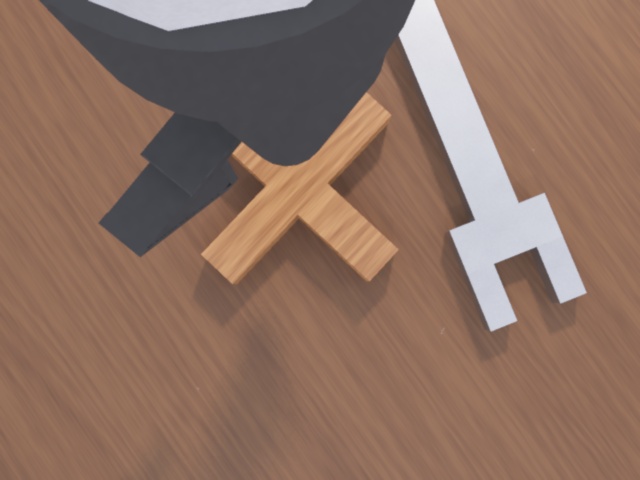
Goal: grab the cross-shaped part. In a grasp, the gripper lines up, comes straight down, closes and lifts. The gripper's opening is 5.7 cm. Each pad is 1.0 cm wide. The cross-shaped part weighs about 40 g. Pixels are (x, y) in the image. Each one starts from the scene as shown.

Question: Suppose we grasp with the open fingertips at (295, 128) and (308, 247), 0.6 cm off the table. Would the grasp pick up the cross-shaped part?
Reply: Yes.

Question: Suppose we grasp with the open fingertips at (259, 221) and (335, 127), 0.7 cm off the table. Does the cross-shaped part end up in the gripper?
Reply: No

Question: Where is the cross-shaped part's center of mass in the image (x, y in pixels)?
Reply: (297, 187)

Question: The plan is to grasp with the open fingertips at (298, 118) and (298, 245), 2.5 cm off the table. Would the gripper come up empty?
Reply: Yes.

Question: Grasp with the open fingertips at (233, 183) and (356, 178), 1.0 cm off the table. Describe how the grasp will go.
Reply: It's held firmly, and lifts cleanly.

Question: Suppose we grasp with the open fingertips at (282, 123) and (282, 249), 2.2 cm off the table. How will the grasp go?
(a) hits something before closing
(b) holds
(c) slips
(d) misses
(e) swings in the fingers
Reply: d
